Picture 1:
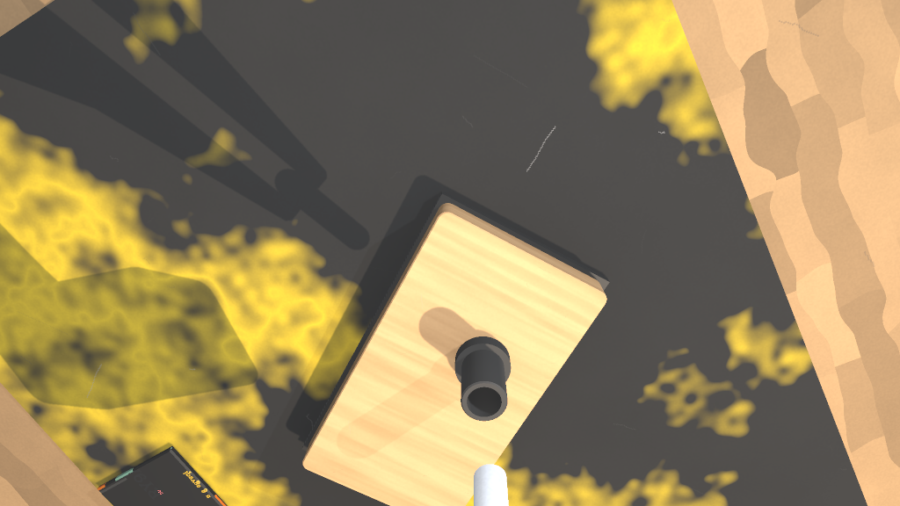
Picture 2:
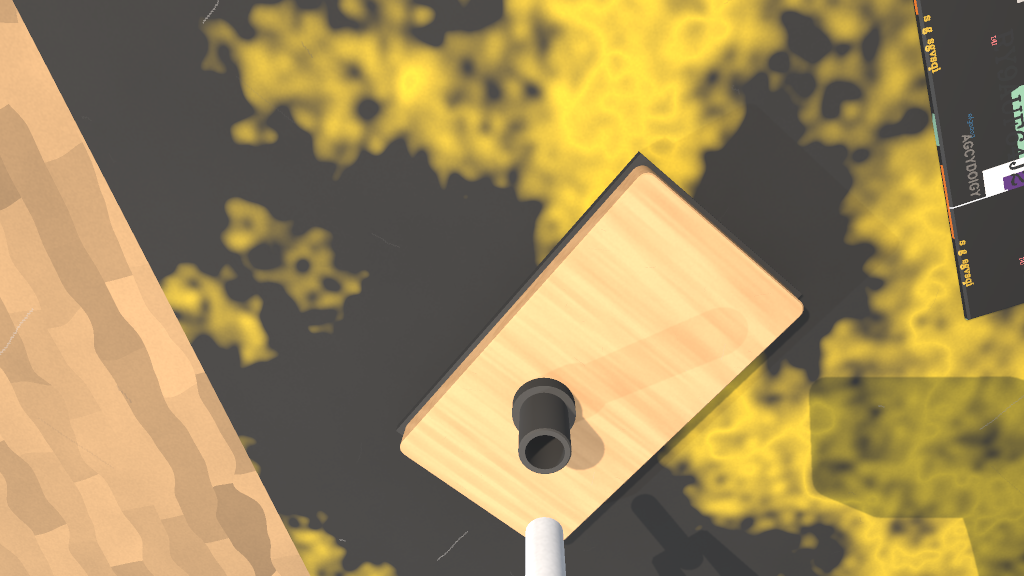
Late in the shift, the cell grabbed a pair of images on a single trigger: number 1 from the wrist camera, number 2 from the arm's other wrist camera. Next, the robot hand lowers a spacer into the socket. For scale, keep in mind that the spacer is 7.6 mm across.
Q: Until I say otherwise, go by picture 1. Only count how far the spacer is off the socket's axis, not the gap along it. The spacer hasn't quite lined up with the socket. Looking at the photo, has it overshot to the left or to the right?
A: It has overshot to the right.

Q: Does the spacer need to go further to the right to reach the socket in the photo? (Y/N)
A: N

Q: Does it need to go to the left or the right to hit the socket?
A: left
